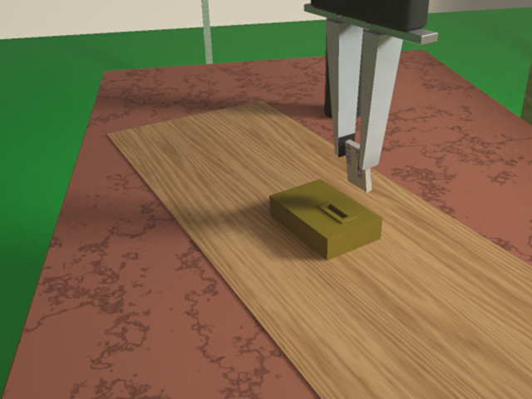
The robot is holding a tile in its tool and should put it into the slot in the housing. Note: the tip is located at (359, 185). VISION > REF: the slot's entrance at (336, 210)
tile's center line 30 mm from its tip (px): (357, 155)
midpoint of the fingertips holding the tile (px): (356, 160)
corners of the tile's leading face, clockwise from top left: (347, 181), (352, 178), (371, 190), (366, 192)
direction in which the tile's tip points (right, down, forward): [0.15, 0.82, 0.55]
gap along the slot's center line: 17 mm
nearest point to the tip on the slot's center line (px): (336, 193)
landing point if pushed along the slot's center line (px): (358, 202)
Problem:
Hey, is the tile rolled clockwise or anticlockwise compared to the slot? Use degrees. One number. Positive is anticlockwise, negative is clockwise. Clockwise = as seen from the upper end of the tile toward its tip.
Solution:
0
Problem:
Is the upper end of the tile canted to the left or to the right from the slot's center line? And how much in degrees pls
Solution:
left, 6°
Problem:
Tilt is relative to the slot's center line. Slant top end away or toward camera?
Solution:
away
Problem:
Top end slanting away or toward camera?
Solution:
toward
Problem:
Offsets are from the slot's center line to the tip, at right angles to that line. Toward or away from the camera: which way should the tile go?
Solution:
Toward the camera
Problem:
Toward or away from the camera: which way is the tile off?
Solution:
Away from the camera
